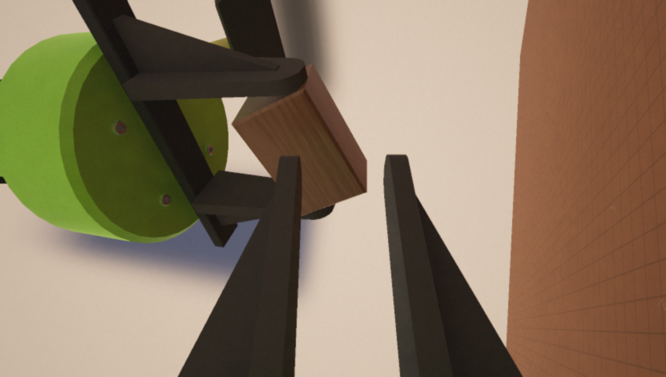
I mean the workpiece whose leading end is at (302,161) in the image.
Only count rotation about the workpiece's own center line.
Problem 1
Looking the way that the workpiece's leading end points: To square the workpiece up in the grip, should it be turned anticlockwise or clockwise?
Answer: Anticlockwise
